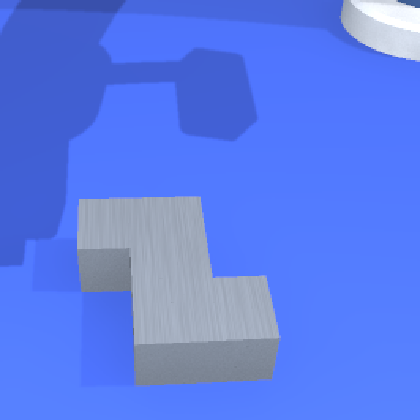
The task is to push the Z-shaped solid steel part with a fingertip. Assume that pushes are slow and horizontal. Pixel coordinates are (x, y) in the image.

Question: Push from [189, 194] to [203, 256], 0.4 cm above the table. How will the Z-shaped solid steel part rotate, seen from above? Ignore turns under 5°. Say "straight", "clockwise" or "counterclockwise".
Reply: clockwise
